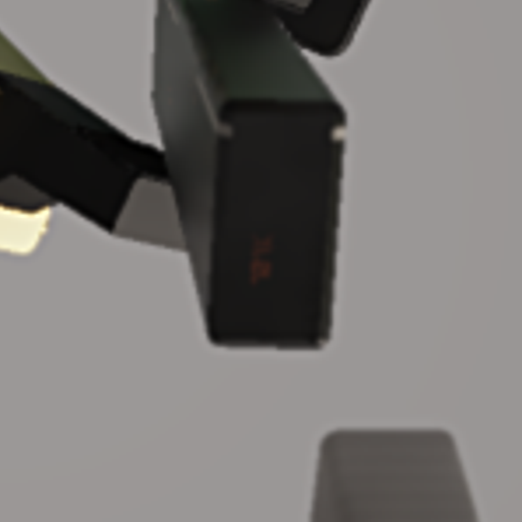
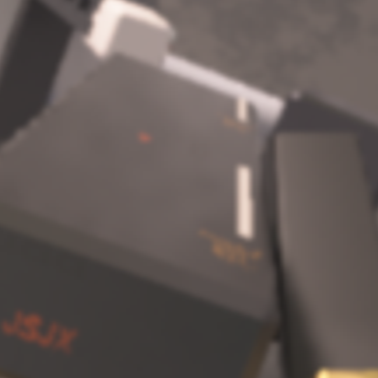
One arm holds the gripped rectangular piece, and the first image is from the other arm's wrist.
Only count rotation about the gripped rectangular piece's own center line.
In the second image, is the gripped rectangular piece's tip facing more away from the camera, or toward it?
away
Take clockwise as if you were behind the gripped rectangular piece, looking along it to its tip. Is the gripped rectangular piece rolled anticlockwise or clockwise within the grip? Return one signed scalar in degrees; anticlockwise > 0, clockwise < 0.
-22
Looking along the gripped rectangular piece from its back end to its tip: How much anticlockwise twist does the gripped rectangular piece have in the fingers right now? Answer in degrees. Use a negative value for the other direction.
-22
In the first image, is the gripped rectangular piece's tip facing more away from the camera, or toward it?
toward
